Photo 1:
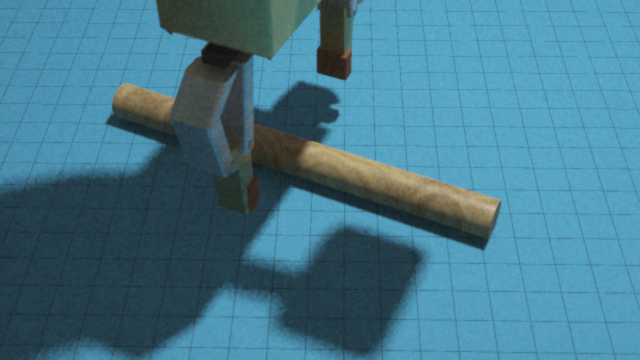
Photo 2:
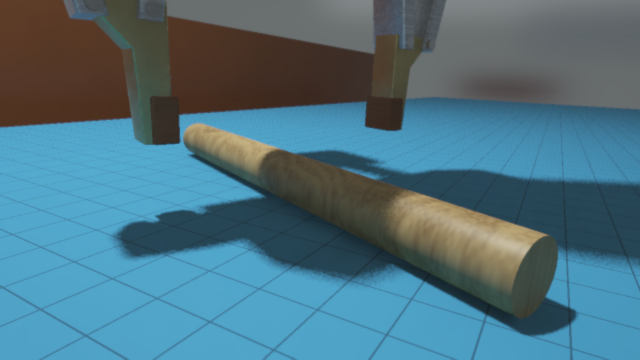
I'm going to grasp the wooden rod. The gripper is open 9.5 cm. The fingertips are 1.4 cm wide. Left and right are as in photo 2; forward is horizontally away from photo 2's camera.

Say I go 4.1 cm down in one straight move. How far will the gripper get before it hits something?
About 2.7 cm
